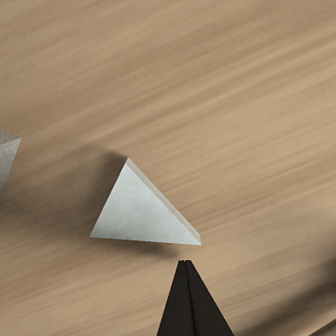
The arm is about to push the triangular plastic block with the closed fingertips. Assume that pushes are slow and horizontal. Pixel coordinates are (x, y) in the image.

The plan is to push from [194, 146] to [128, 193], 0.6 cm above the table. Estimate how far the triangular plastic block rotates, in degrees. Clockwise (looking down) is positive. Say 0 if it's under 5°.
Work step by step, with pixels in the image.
In the image, it goes mostly left.
The center of mass is at [140, 211].
The push's line passes above the center of mass.
Pushing left, above the center of mass, turns it counterclockwise.
Answer: -32
